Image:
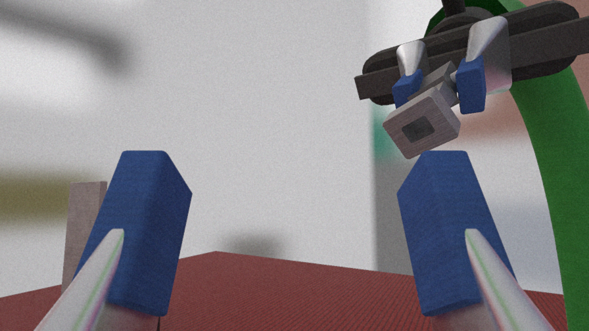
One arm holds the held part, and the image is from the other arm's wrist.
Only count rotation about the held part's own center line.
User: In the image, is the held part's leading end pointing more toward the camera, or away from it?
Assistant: toward
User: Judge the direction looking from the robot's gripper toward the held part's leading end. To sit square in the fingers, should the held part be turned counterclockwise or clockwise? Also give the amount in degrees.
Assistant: counterclockwise, 22.2°
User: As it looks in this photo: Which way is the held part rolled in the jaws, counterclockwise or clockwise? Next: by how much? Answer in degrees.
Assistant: counterclockwise, 22.2°
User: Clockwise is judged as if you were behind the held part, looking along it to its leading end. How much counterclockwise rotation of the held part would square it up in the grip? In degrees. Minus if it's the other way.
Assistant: +22.2
